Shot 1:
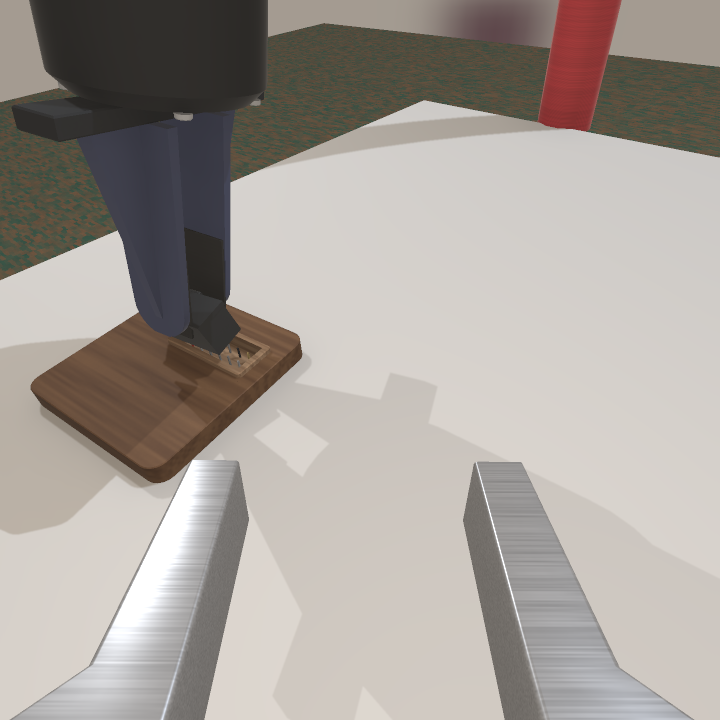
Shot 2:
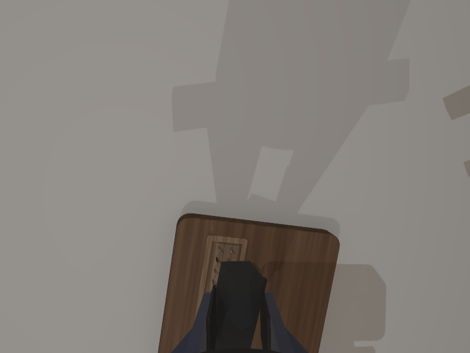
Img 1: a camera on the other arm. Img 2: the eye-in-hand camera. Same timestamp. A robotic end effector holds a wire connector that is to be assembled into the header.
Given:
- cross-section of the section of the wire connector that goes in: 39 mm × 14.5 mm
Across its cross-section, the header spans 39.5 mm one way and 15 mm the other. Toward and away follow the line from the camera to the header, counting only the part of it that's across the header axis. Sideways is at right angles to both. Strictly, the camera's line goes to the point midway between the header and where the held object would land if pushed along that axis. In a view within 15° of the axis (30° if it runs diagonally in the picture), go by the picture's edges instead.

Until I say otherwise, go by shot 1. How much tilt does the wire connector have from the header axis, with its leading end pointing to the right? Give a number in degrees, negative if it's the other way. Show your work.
Leading end at [200, 331]
10 mm back along its center line: [187, 315]
If it were straight, that would be at [194, 312]
The difference has a component of 7.2 px to the left
At about 2.5 px/mm, that's 7.2 / 2.5 = 2.9 mm
Its tail end leans asin(2.9 / 10) = 17° that way, so its leading end points to the right
=> 17

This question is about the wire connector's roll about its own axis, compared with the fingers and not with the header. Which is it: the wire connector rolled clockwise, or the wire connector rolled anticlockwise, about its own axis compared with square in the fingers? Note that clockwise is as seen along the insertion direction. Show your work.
Across its leading end, its midline runs from [189, 343] to [211, 319]
Square in the fingers, that would run from [192, 344] to [208, 318]
So it's rolled about 13° clockwise
=> Clockwise

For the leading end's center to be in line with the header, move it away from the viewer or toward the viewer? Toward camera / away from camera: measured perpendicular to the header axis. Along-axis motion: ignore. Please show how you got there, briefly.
Shot 1: leading end at [200, 331], header at [217, 342]
Shot 2: leading end at [227, 297], header at [221, 281]
Let g be the gap along the axis, d the offset away from shot 1's camera, and s the offset to the right in shot 1
s ≈ -5.3 mm
In shot 1 it looks 6.5 mm out along the axis: 0.79 g + 0.61 d + 0.01 s = 6.5
In shot 2 it looks 1.1 mm across the axis (right is positive): -0.82 d - 0.57 s = 1.1
Solving: g = 6.5 mm, d = 2.3 mm
=> Toward

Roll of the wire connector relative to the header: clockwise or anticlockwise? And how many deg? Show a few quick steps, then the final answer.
Across its leading end, its midline runs from [189, 343] to [211, 319]
Matched to the header, that would run from [189, 343] to [211, 319]
So it's rolled about 0°
=> 0 degrees
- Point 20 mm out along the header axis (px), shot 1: [205, 305]
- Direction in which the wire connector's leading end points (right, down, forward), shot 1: [0.29, 0.60, 0.75]
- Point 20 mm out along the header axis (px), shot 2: [226, 301]
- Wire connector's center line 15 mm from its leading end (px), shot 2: [240, 318]
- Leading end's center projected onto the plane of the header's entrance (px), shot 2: [225, 290]
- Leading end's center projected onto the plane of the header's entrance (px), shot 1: [204, 342]
